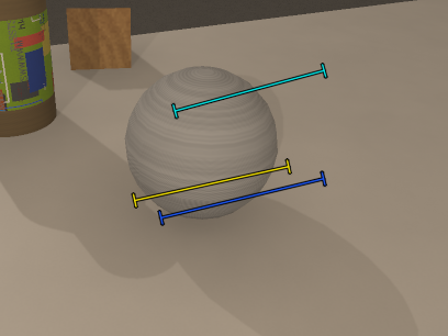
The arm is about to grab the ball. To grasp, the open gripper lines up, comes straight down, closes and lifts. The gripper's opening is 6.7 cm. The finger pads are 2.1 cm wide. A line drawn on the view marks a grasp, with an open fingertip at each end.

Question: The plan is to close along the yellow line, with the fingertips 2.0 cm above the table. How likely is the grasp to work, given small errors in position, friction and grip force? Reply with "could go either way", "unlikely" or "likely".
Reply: likely
